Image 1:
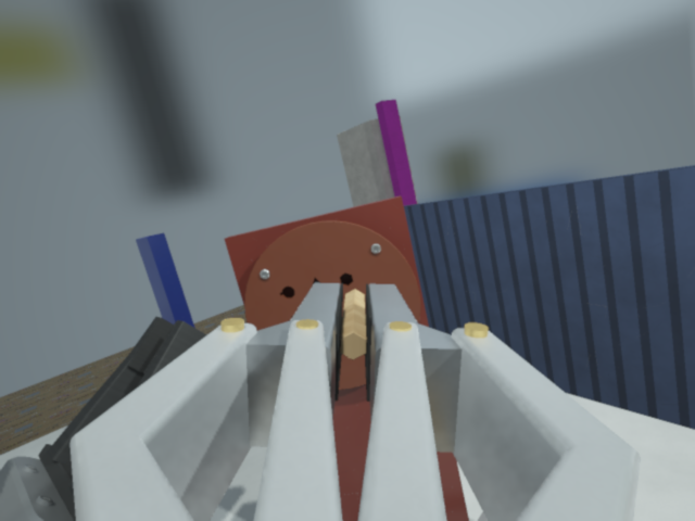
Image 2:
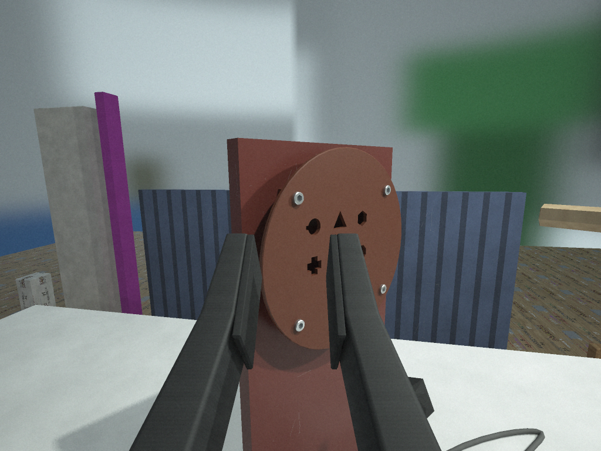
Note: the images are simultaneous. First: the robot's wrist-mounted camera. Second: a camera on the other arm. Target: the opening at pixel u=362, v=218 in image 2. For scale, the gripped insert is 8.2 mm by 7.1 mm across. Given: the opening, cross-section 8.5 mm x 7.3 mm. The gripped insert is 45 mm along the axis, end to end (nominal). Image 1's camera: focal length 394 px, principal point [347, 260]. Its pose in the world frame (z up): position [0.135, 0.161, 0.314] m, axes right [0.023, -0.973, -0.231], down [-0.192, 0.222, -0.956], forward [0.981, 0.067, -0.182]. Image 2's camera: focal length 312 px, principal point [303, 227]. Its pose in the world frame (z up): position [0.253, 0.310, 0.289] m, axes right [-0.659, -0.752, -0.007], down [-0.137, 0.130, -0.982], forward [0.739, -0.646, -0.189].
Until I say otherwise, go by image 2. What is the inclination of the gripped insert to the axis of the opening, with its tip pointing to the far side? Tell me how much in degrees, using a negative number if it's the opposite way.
0
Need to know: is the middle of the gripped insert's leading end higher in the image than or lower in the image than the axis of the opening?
higher
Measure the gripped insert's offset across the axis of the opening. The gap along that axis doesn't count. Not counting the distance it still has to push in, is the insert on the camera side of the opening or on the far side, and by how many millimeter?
On the far side, 6.0 mm.
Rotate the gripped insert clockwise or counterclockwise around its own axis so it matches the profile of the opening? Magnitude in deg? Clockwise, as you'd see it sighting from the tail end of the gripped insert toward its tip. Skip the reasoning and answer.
counterclockwise, 14°
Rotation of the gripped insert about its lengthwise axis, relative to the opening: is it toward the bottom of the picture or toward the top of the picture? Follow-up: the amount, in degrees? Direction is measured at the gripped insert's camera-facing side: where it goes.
up, 14°
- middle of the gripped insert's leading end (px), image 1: [354, 299]
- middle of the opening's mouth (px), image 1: [346, 279]
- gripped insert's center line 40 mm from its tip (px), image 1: [353, 339]
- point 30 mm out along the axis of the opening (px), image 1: [344, 293]
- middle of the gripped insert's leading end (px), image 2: [541, 214]
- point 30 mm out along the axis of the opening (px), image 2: [414, 226]
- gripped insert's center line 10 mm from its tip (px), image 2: [577, 217]
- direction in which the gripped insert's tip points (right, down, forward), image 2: [-0.66, -0.13, 0.74]
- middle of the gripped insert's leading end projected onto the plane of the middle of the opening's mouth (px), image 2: [371, 199]
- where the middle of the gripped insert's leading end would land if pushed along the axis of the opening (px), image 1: [355, 261]
